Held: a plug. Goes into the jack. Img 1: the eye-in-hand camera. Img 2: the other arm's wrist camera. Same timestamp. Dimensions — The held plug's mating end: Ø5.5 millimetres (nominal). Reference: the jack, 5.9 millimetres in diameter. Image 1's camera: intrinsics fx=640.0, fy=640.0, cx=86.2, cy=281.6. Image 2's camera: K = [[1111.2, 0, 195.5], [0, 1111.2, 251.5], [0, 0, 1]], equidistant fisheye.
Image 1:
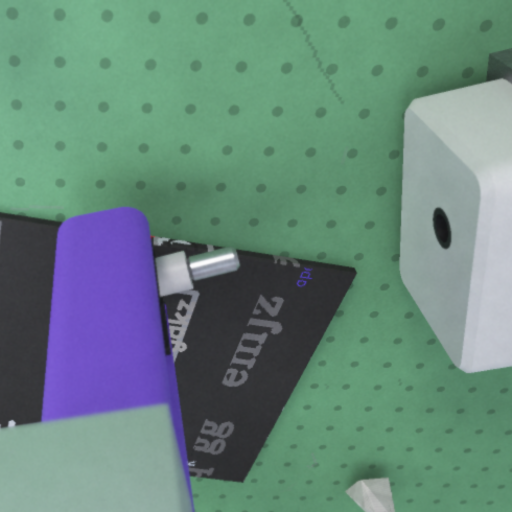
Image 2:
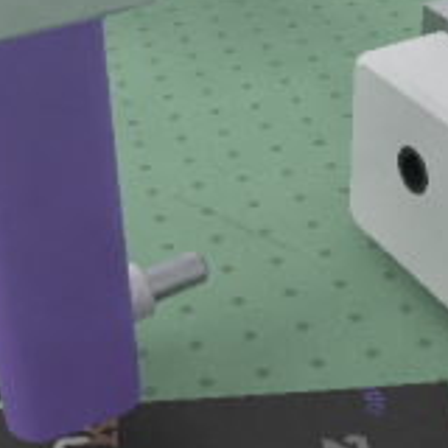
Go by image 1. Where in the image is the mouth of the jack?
x=442, y=228

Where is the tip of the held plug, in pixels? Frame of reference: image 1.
x=237, y=257

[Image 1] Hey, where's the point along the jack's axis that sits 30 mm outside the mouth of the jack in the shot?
x=291, y=258

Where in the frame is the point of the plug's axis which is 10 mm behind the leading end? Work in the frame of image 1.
x=192, y=268

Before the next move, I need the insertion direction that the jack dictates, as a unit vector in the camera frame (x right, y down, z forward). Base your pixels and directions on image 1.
[0.97, -0.20, -0.17]

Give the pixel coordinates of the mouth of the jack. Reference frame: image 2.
x=412, y=170

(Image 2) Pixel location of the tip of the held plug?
x=202, y=264

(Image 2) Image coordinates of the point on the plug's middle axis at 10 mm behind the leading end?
x=147, y=287

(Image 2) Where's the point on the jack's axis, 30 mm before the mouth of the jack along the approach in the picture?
x=260, y=223

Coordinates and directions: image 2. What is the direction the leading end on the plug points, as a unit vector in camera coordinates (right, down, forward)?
[0.86, -0.35, 0.38]

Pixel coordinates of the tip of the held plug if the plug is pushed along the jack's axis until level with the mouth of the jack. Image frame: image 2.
x=411, y=190

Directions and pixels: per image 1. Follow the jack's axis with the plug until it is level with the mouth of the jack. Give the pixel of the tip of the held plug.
x=433, y=217

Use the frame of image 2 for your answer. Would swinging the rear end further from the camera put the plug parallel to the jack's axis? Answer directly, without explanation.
yes

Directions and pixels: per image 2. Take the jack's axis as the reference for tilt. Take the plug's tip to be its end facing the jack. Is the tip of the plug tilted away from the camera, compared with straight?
Yes

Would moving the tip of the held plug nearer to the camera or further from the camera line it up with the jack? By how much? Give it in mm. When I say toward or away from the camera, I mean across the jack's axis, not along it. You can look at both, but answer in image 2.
2.7 mm nearer

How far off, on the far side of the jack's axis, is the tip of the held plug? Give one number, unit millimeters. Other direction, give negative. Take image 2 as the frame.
2.7

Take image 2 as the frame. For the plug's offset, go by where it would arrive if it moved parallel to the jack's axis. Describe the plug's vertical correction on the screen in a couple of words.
Move it up

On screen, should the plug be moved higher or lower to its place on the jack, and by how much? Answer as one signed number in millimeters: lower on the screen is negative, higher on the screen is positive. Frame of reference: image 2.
+3.1 mm

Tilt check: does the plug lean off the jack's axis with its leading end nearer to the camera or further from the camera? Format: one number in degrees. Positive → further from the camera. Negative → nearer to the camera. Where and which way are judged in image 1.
-2

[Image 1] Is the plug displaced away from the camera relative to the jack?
Yes
